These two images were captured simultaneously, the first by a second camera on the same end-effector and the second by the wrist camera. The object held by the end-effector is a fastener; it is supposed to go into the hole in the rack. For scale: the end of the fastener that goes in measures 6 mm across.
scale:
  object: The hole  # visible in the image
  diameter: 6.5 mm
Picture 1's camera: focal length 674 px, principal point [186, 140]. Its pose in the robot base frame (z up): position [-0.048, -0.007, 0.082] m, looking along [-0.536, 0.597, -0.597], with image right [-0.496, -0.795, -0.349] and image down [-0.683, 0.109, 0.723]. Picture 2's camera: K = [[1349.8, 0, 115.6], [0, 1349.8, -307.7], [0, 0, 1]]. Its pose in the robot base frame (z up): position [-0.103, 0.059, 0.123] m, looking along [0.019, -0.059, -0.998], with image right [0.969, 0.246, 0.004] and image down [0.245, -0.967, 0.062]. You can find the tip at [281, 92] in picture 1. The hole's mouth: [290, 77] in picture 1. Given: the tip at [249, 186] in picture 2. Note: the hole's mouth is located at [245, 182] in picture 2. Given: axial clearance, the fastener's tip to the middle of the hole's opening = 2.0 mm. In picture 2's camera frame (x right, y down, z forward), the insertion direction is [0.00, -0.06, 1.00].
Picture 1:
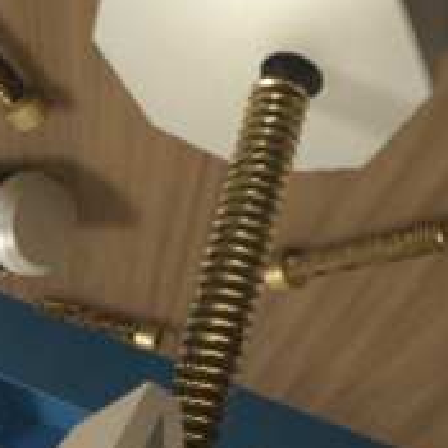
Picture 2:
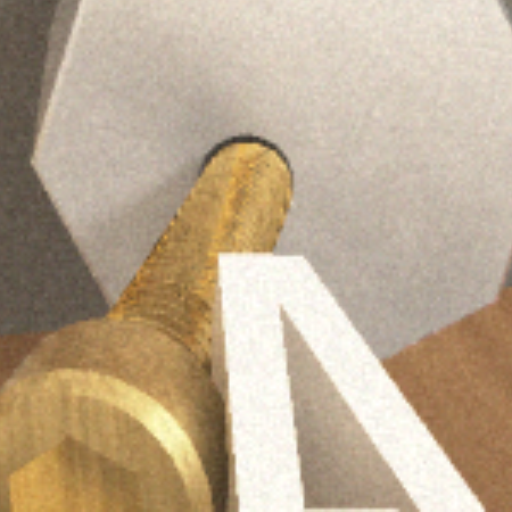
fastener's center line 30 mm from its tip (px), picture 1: [197, 404]
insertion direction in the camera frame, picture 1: [0.35, -0.72, 0.60]
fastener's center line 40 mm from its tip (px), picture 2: [105, 463]
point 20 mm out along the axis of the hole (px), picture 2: [283, 343]
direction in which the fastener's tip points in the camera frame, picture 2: [0.23, 0.10, 0.97]
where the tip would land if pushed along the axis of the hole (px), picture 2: [246, 174]
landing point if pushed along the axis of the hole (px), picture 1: [286, 79]
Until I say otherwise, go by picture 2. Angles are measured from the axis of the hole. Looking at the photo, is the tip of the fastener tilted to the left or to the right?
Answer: To the right.
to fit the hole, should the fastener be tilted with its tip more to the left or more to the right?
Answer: left
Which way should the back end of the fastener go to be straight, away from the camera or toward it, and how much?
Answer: Away from the camera, 12 degrees.
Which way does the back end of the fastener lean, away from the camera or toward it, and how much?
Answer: Toward the camera, 12 degrees.
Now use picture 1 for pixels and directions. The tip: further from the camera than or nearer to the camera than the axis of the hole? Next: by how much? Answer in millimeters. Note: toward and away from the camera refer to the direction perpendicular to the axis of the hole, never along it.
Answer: further, 0.4 mm
